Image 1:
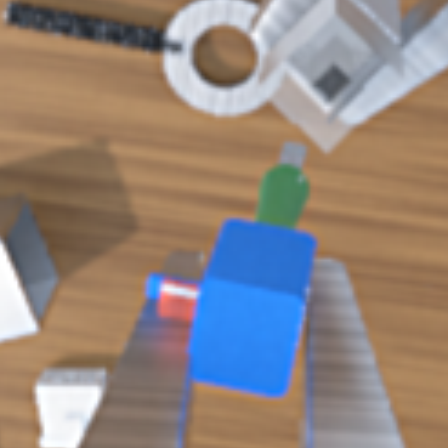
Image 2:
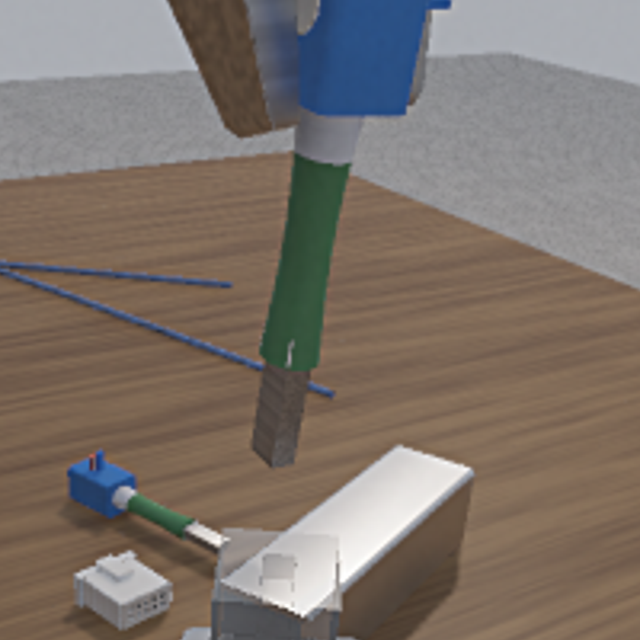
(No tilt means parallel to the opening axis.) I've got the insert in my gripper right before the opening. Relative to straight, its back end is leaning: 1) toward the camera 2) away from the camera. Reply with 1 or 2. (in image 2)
1

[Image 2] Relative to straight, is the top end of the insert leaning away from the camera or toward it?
It leans 2 degrees toward the camera.

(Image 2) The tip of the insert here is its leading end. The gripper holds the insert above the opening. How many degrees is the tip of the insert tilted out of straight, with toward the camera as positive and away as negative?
-2°

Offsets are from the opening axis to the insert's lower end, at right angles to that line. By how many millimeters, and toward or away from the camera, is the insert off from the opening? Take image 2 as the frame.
7.0 mm away from the camera.

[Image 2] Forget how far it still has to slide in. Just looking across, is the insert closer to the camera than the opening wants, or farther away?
farther away

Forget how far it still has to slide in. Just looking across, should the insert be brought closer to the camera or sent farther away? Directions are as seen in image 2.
closer

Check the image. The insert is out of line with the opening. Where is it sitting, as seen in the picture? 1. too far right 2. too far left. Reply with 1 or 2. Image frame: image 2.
2

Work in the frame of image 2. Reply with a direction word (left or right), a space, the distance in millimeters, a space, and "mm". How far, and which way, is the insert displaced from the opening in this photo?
left 1.4 mm

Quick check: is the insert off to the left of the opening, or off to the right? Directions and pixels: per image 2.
It's off to the left.

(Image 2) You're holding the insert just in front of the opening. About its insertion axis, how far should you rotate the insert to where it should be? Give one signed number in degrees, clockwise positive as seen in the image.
+34°

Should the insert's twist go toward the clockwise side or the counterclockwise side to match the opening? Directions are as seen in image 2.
clockwise

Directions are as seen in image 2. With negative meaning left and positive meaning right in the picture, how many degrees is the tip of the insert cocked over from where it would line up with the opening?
-5°
